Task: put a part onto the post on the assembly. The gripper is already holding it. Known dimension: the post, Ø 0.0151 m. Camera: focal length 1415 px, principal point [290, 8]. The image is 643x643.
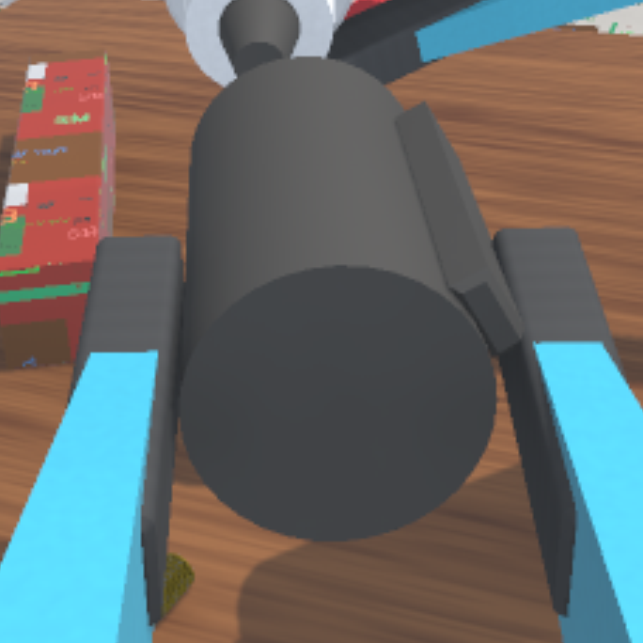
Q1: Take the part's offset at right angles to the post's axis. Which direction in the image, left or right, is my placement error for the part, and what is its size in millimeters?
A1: Right, 3.4 mm

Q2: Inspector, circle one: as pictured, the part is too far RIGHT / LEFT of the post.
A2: Right

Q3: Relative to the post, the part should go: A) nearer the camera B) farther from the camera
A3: A

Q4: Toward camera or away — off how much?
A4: 2.9 mm away from the camera.

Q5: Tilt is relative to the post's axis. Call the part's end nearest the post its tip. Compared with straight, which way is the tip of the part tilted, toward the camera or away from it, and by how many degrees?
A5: Away from the camera, 6°

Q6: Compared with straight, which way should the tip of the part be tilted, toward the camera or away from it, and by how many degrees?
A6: Toward the camera, 6°

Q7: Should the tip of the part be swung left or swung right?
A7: It should be swung right.
